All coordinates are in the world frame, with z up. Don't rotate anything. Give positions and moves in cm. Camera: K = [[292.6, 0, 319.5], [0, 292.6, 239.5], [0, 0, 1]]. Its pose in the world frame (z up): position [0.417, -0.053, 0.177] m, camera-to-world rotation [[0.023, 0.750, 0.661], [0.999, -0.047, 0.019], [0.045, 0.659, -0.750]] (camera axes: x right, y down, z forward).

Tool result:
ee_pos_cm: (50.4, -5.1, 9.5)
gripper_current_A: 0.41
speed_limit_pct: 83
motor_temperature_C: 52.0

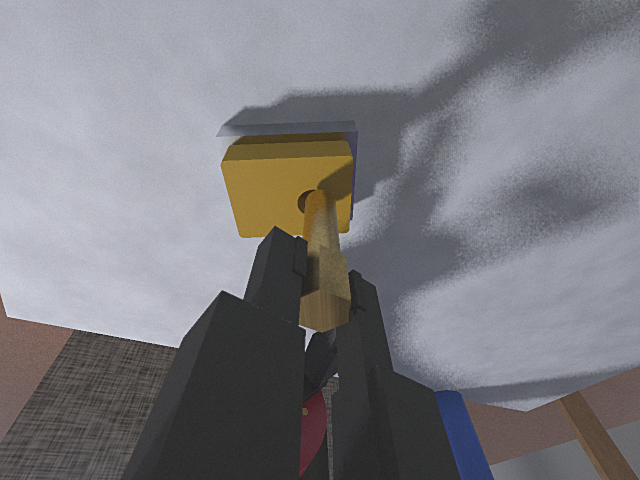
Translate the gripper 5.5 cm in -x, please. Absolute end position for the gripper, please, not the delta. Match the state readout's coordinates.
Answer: (44.9, -5.1, 9.5)
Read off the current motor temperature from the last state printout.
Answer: 52.0 C
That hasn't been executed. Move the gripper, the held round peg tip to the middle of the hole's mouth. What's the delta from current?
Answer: (0.5, -0.4, -0.7)
